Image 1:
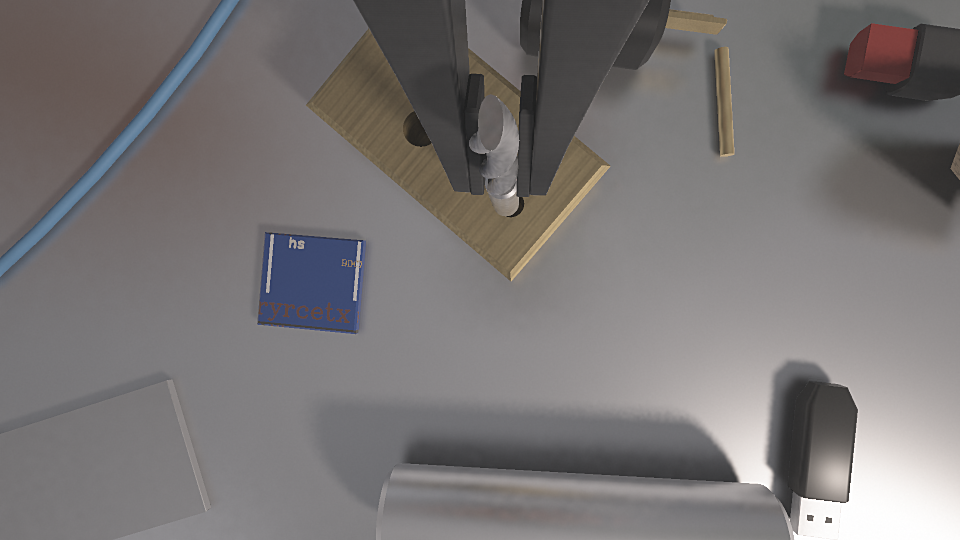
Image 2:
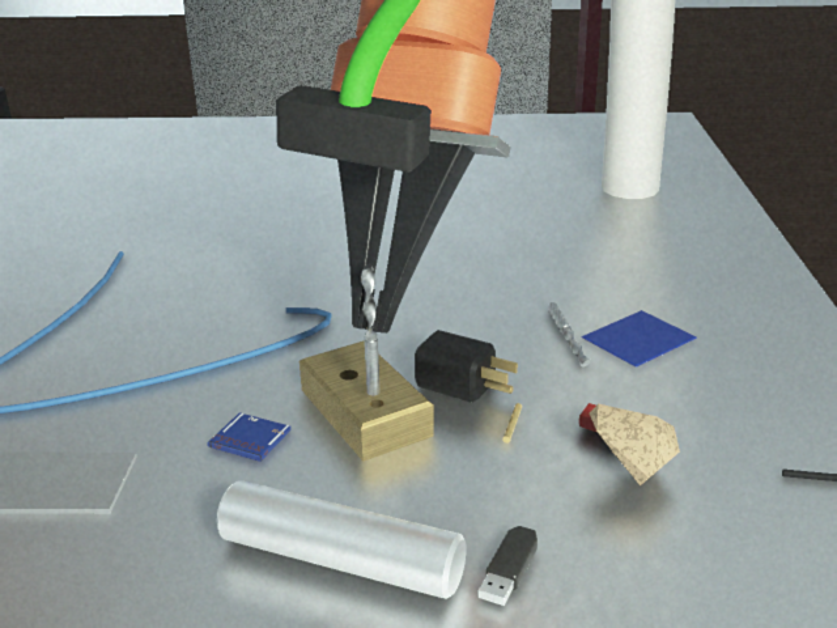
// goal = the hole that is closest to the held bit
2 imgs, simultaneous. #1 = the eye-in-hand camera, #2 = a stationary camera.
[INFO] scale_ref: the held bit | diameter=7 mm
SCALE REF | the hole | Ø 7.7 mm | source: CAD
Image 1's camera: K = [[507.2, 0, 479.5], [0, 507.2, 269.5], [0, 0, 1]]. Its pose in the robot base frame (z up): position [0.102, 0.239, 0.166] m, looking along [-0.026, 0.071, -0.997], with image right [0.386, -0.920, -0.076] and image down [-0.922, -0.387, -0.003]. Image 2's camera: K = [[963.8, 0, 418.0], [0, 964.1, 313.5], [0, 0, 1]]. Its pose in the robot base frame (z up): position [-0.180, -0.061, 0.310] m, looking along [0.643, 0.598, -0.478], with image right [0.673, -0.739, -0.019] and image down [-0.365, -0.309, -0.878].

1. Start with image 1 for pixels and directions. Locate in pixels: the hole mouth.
(510, 203)
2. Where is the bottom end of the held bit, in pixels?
(505, 203)
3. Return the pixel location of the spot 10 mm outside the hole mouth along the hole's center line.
(510, 198)
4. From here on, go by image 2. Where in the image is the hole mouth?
(376, 403)
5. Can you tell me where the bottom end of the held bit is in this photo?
(373, 393)
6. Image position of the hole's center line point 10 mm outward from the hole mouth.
(376, 387)
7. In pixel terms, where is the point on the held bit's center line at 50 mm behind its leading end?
(369, 310)
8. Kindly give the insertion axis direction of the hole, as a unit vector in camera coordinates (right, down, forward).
[0.02, 0.88, 0.48]
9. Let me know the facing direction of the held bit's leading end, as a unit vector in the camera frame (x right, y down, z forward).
[0.02, 0.88, 0.48]
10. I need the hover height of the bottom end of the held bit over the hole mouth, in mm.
7.0 mm
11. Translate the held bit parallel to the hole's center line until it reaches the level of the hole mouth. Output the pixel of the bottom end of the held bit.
(374, 404)
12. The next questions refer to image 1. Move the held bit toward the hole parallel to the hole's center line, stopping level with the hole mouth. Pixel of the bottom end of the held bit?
(506, 206)
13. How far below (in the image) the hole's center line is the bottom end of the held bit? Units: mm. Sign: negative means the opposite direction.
0.9
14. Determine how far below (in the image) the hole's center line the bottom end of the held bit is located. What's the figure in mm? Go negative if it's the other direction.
0.9
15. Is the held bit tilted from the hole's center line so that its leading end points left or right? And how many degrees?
0°
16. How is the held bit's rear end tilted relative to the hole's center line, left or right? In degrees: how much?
0°
